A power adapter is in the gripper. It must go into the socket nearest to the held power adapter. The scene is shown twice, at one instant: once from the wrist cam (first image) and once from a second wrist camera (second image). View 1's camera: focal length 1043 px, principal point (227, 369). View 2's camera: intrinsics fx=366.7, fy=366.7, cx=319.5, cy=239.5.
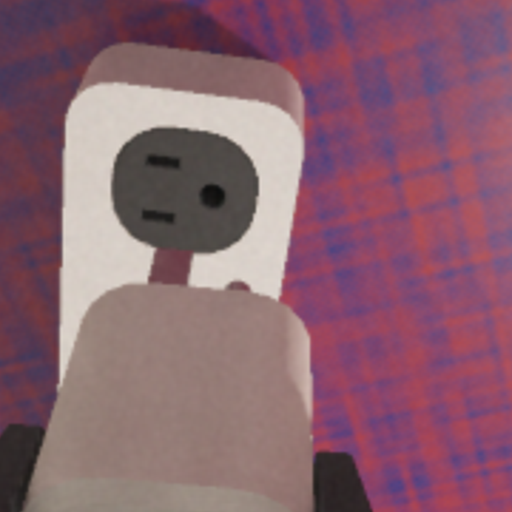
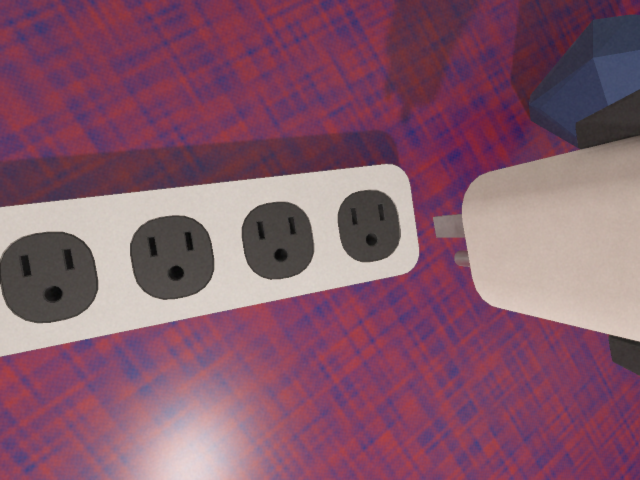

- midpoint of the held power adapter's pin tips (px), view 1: (203, 288)
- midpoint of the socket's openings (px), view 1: (184, 192)
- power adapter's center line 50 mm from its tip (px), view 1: (175, 483)
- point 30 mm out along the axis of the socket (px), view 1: (169, 263)
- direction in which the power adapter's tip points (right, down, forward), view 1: [0.05, -0.57, 0.82]
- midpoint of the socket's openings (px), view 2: (370, 225)
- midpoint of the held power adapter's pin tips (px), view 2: (456, 239)
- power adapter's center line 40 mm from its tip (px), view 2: (582, 239)
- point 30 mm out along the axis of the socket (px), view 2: (404, 222)
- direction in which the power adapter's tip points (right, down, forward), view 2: [-0.28, 0.00, 0.96]
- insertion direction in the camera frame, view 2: [-0.27, 0.00, 0.96]
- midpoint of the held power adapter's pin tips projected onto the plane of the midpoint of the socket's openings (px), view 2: (386, 239)
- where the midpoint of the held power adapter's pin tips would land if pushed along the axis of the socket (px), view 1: (220, 167)
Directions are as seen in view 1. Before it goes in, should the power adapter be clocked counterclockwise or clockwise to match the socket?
clockwise
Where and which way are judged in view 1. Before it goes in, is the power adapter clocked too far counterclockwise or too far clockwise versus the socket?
counterclockwise
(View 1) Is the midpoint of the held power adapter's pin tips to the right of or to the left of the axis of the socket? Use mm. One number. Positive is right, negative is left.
6.6
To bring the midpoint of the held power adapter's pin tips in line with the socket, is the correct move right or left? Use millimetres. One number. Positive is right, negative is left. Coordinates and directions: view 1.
-6.6
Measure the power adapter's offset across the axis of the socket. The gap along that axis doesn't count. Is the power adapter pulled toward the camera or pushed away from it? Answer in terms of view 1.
pulled
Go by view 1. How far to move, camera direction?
7.1 mm away from the camera.
